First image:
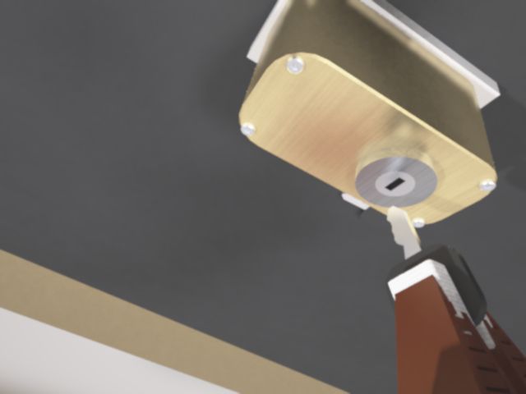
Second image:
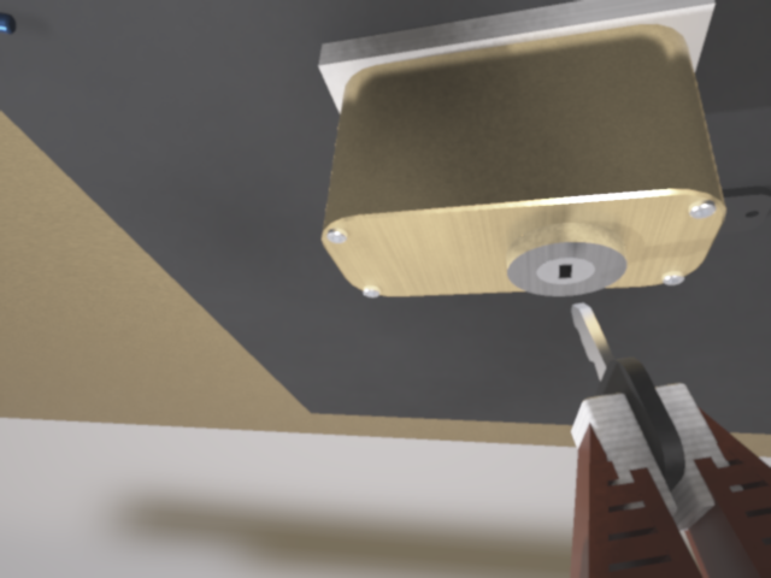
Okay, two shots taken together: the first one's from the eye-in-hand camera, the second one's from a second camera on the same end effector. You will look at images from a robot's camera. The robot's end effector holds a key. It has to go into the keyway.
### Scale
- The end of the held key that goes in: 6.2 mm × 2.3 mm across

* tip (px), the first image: (392, 208)
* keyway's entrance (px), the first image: (394, 184)
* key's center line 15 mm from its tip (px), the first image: (410, 248)
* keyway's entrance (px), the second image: (565, 271)
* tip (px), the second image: (577, 306)
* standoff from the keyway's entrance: 0.0070 m
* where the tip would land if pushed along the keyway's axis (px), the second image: (574, 278)
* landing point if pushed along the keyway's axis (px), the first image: (392, 192)
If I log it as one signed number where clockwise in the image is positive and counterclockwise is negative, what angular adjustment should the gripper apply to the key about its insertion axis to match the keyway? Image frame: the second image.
-10°
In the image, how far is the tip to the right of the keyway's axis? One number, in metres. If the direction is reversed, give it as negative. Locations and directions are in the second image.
0.0019
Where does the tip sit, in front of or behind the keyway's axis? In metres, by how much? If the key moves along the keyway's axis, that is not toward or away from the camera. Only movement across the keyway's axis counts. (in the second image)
behind, 0.0035 m
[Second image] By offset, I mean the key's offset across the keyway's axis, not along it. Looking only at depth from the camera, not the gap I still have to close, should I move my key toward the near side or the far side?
Toward the near side.
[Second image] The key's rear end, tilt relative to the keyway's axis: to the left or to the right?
right
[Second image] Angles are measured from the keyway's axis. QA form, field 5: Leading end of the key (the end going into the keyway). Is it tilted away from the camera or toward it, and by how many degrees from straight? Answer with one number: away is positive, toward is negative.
10°
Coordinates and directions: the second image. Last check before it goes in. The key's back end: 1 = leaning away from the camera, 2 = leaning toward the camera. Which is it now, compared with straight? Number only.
2
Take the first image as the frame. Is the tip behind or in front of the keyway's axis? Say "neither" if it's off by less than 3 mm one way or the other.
behind
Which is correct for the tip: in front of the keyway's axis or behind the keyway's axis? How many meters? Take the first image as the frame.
behind, 0.0039 m
